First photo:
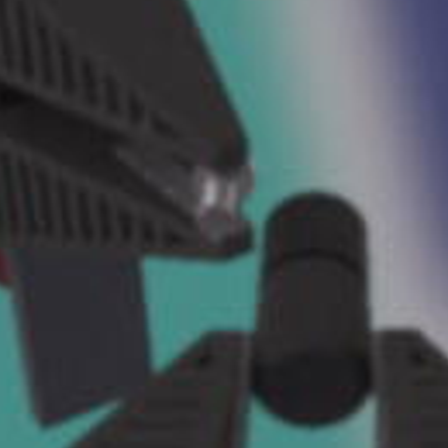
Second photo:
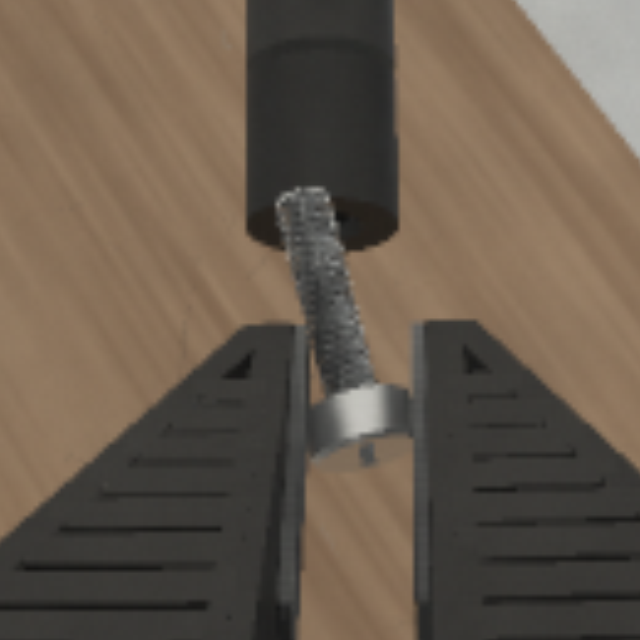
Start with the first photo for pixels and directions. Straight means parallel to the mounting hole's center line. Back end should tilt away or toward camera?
toward

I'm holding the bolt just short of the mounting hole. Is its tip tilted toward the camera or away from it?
Toward the camera.

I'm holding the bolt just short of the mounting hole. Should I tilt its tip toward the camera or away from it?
Away from the camera.

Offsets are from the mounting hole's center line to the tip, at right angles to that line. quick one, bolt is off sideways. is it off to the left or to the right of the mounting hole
to the left

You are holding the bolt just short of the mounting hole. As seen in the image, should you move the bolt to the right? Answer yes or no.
Yes
